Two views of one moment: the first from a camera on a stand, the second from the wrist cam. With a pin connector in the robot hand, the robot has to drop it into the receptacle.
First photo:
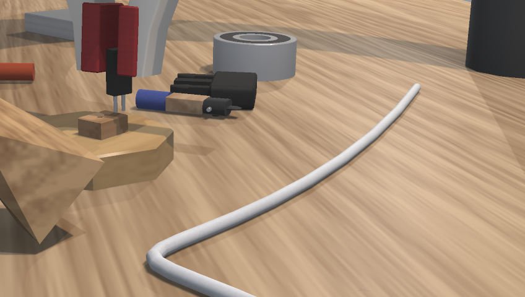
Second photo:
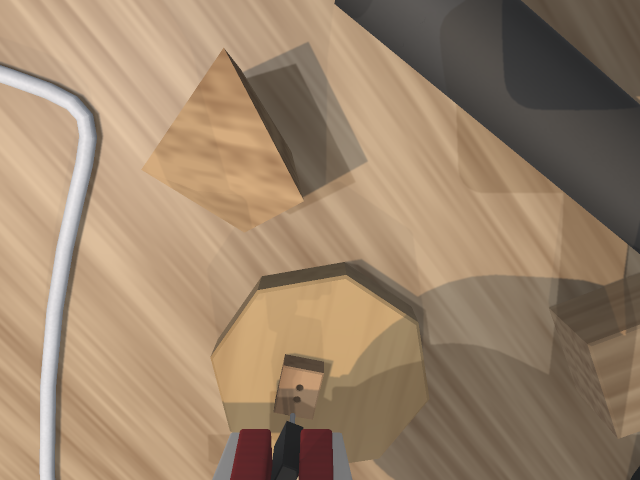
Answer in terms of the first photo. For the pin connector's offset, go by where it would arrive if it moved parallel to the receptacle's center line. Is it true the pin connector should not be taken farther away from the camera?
Yes

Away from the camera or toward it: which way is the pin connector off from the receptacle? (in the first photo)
away

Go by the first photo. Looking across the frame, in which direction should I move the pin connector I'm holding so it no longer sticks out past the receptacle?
To the left.

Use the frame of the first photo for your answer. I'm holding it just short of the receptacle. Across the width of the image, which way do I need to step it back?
To the left.

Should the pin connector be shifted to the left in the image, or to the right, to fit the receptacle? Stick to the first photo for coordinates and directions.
It should be shifted to the left.
